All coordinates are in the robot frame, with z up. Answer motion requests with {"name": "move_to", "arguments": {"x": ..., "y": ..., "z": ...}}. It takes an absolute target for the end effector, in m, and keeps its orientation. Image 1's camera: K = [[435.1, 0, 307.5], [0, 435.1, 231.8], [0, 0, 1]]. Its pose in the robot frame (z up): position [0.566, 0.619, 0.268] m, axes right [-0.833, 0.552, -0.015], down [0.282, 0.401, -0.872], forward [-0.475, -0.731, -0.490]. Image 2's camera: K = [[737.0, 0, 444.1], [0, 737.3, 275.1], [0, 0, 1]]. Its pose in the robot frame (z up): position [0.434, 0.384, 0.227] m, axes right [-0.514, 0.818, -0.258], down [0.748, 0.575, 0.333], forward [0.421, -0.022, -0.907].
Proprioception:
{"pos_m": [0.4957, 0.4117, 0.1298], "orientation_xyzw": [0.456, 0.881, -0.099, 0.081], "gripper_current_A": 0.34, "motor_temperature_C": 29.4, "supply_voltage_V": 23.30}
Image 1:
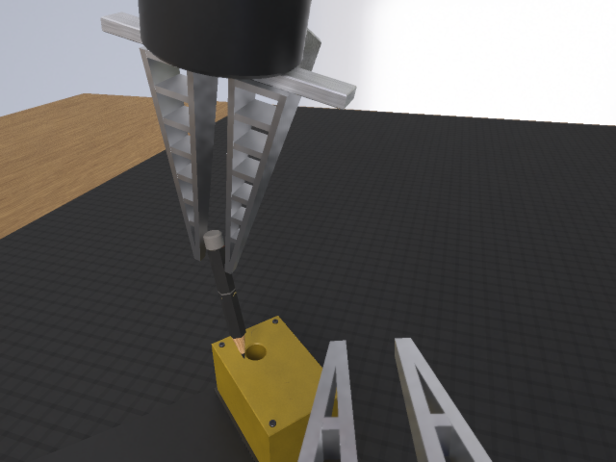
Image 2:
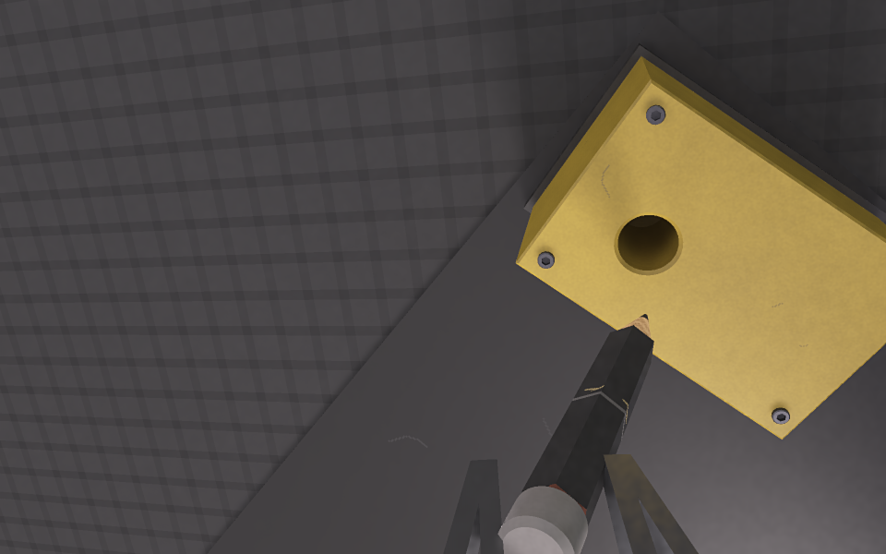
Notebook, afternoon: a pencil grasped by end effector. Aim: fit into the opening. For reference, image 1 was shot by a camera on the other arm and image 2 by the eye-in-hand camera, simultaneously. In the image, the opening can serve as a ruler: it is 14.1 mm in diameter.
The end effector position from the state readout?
[0.4957, 0.4117, 0.1298]
